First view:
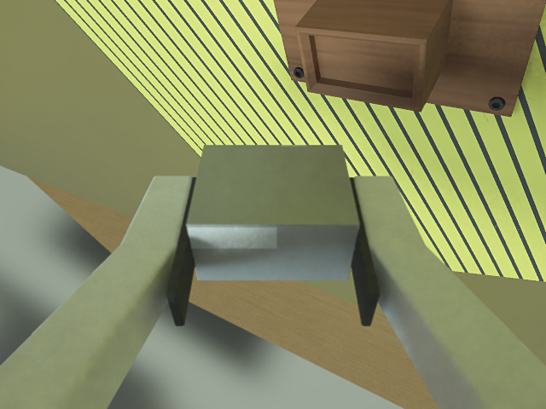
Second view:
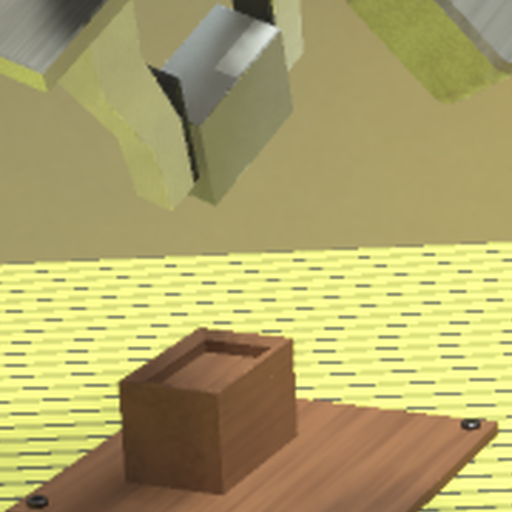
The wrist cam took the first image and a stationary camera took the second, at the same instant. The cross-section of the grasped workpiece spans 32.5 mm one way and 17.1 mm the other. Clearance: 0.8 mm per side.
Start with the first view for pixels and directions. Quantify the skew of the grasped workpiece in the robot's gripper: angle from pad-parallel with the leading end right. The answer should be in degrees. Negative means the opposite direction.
0.0
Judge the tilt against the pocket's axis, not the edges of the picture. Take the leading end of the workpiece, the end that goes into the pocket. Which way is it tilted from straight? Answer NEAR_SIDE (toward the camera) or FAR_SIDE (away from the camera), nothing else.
FAR_SIDE
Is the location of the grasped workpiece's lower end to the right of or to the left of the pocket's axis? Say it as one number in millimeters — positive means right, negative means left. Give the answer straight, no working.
-4
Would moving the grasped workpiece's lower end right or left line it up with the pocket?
Right
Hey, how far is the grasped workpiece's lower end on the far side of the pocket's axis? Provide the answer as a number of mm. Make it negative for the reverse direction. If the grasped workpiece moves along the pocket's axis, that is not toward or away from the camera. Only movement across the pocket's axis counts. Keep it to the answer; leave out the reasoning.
-6
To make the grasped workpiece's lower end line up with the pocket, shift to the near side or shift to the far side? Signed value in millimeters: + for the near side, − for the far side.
-6
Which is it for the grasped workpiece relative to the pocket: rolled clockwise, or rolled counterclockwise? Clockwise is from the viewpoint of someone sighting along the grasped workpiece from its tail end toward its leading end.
Clockwise
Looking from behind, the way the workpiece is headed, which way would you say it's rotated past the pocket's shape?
Clockwise.
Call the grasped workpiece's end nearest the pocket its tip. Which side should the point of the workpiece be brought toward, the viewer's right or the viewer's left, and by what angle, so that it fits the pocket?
The viewer's right, 20.9°
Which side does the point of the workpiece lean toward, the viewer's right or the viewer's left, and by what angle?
The viewer's left, 20.9°
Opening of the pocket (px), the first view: (357, 70)
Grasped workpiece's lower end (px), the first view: (272, 173)
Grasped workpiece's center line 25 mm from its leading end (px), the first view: (272, 249)
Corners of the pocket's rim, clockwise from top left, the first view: (305, 38), (412, 50), (410, 102), (314, 86)
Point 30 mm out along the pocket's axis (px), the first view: (316, 134)
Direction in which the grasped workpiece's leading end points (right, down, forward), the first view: [0.00, -0.68, 0.74]
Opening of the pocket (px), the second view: (207, 357)
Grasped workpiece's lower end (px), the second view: (223, 145)
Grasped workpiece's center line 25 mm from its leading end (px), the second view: (209, 68)
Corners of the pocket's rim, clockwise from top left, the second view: (138, 376), (204, 332), (274, 339), (210, 385)
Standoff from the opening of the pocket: 52 mm
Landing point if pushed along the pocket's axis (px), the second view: (235, 361)
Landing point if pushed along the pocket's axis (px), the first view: (356, 49)
